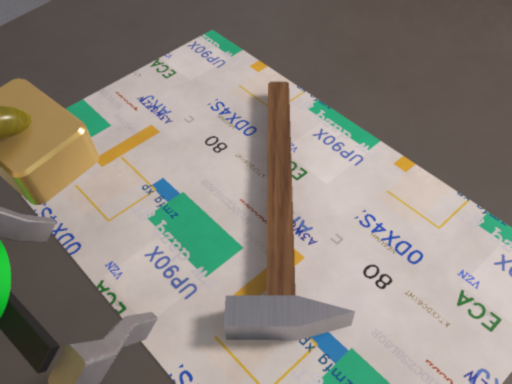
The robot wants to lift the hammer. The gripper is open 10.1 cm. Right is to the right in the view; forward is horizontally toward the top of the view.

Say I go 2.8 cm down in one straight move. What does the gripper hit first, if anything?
Nothing
